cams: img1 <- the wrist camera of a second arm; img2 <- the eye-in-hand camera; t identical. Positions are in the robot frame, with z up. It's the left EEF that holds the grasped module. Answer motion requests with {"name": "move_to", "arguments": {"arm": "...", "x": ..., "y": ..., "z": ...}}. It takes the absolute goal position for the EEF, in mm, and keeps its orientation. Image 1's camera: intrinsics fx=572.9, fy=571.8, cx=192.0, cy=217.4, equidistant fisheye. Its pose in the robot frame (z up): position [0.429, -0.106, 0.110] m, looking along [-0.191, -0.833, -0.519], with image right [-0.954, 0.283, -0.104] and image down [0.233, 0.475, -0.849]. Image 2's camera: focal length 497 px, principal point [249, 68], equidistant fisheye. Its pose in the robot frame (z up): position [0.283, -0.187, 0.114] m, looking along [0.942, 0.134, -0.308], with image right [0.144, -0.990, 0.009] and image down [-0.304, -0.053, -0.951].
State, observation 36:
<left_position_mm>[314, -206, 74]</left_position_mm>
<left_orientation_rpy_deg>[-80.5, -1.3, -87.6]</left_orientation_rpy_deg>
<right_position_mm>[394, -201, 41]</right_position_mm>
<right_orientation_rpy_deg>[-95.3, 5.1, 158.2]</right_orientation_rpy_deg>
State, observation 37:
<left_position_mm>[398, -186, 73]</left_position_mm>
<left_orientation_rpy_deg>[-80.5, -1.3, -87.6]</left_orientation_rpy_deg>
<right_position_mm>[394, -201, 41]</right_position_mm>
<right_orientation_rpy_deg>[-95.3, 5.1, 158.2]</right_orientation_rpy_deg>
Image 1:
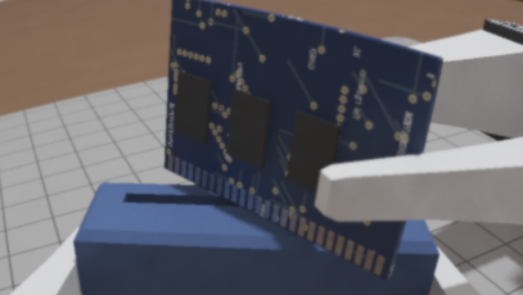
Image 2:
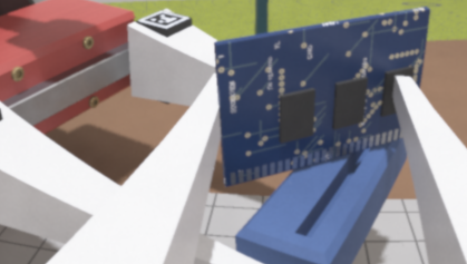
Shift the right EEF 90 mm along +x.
{"name": "move_to", "arguments": {"arm": "right", "x": 484, "y": -201, "z": 41}}

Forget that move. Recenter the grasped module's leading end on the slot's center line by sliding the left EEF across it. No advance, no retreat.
{"name": "move_to", "arguments": {"arm": "left", "x": 395, "y": -192, "z": 73}}
